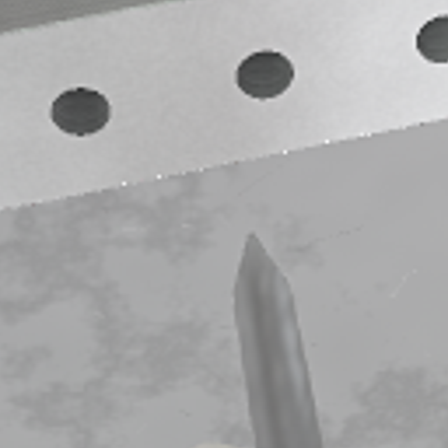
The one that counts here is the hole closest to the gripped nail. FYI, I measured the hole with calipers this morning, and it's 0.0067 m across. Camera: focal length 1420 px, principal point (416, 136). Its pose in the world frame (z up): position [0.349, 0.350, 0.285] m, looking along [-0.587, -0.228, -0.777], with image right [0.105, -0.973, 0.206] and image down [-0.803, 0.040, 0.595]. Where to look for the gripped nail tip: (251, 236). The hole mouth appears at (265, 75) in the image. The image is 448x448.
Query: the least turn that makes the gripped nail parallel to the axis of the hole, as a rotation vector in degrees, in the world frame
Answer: [0, 0, 0]

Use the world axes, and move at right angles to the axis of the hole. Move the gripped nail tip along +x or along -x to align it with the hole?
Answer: +x

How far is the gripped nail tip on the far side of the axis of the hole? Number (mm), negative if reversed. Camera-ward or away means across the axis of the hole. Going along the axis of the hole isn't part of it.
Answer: 2.0

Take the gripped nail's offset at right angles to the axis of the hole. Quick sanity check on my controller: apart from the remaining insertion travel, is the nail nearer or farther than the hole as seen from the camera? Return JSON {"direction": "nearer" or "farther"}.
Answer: {"direction": "farther"}

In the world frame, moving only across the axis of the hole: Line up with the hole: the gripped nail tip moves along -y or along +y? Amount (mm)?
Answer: -y, 4.4 mm

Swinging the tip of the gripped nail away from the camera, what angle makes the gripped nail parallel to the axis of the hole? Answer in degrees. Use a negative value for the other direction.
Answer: 0

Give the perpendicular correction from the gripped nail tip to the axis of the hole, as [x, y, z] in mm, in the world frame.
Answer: [2.9, -4.4, 0.0]

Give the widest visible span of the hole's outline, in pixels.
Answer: 58 px

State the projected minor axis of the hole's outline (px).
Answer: 47 px

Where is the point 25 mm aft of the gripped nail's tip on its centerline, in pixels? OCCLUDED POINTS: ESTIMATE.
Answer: (284, 418)

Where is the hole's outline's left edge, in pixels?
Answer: (236, 80)

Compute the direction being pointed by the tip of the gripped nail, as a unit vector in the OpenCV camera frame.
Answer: [-0.21, -0.60, 0.78]

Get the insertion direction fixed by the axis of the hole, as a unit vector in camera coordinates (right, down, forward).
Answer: [-0.21, -0.60, 0.78]

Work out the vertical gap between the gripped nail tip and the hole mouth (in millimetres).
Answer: 25.0 mm

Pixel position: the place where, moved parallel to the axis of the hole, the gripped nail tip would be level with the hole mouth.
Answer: (226, 97)

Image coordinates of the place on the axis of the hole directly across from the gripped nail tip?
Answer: (295, 212)
